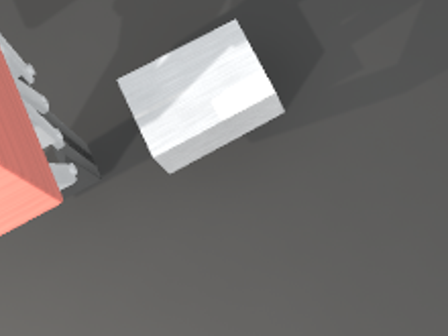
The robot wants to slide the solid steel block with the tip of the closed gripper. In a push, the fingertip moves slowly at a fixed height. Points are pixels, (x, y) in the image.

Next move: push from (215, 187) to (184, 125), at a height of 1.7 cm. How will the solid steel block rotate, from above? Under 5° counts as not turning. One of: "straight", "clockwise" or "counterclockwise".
clockwise
